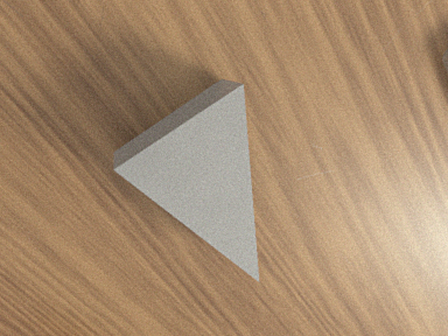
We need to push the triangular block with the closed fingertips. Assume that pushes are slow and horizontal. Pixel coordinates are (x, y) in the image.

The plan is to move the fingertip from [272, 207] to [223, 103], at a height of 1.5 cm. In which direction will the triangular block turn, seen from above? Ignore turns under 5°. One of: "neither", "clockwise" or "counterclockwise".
counterclockwise
